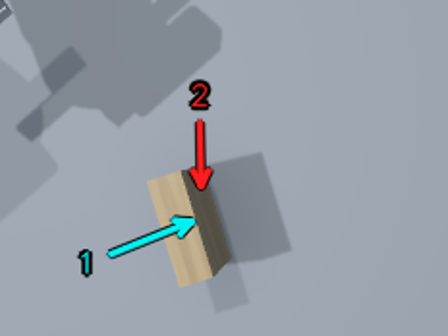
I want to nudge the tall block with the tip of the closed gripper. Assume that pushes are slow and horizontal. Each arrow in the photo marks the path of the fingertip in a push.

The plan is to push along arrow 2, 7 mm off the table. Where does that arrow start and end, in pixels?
From (199, 123) to (201, 186)

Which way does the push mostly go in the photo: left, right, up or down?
down

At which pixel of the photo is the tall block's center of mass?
(192, 222)

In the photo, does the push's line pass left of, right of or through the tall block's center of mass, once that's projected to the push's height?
Through it

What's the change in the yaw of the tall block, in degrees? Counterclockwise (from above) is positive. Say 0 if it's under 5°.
0
